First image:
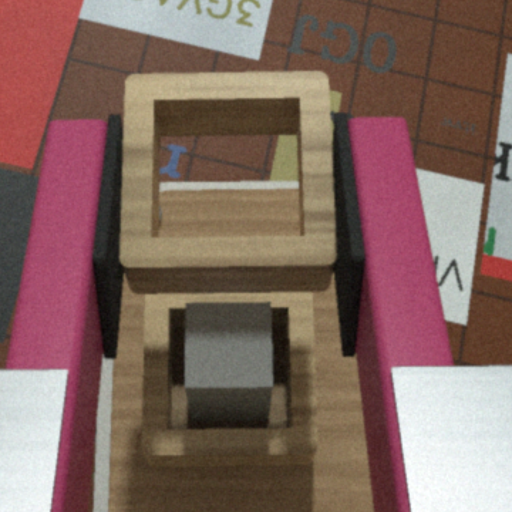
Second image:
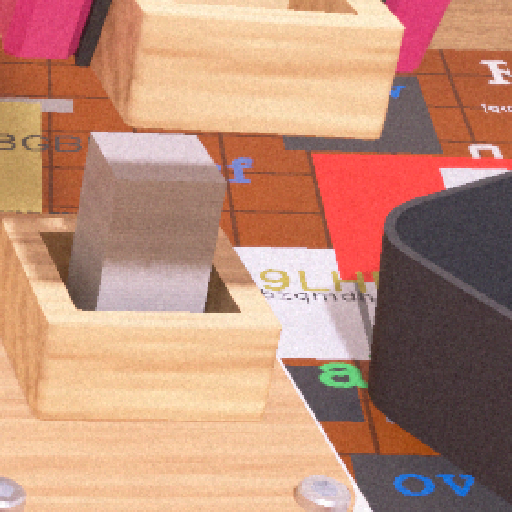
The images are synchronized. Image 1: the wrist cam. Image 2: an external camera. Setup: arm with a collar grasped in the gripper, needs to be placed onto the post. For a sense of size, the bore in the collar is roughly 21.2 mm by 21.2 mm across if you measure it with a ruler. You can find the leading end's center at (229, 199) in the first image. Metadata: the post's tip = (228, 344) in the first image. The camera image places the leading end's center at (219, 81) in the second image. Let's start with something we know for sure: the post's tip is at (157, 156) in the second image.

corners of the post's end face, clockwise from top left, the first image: (185, 302), (271, 301), (272, 387), (184, 387)
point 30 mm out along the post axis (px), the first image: (226, 289)
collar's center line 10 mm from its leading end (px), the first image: (227, 174)
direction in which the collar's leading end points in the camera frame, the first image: [0.02, 0.39, 0.92]
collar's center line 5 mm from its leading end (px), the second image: (226, 41)
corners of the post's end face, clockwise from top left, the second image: (90, 131), (196, 135), (227, 182), (117, 179)
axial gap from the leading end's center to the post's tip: 18 mm
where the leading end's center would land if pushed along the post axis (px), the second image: (194, 221)
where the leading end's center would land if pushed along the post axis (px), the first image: (229, 238)
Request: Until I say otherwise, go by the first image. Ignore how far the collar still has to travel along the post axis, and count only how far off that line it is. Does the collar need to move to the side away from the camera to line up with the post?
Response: No
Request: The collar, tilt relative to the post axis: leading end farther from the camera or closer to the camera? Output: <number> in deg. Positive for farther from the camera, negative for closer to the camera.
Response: 0
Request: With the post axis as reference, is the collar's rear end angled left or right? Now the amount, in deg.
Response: 1 degree left
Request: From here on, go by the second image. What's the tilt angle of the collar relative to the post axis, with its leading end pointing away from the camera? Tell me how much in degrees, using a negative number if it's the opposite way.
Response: 0
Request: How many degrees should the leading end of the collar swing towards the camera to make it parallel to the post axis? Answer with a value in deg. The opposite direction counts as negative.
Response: 0
